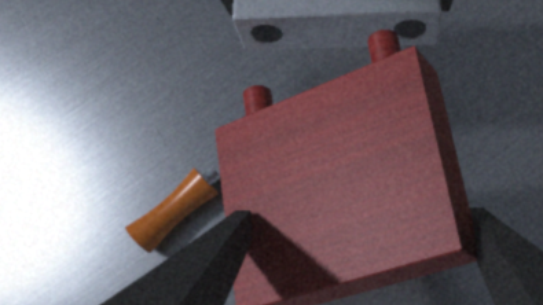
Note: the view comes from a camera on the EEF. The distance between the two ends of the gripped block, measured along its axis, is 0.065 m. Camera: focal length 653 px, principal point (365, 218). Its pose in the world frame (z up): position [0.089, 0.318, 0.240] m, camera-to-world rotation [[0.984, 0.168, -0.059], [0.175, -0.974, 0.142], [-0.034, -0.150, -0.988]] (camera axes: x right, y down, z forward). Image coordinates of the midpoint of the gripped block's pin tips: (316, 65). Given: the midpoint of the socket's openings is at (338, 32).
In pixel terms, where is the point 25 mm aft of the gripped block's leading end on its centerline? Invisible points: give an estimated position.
(331, 145)
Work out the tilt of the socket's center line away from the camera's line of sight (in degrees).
57 degrees
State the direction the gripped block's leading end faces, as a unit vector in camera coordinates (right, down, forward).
[-0.18, -0.94, 0.29]
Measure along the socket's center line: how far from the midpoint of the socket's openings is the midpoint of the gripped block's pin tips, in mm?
10.6 mm
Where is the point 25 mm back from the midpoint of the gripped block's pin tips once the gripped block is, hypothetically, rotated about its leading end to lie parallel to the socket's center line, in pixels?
(315, 146)
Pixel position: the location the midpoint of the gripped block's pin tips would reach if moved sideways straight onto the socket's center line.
(338, 64)
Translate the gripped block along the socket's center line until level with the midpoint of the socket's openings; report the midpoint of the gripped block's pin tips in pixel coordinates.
(317, 32)
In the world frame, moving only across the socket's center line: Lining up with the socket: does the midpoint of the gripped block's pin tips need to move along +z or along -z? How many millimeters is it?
0.0 mm
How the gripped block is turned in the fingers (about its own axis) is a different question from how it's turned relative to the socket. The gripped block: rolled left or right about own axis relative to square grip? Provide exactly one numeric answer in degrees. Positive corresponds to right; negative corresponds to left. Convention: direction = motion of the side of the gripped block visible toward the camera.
-26
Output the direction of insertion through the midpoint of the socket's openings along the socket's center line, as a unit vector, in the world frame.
[-0.19, 0.97, -0.15]
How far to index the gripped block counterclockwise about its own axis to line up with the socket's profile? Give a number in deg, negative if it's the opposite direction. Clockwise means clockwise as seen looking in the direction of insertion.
-24
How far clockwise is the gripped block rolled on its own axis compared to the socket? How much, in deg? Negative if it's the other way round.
-24
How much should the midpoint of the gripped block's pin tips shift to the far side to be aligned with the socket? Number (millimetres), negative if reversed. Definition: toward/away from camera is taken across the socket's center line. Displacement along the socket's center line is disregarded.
-0.5
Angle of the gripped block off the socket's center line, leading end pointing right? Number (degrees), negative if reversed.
-10
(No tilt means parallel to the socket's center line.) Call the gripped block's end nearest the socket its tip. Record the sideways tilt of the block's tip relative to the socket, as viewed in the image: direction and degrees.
Left, 10°
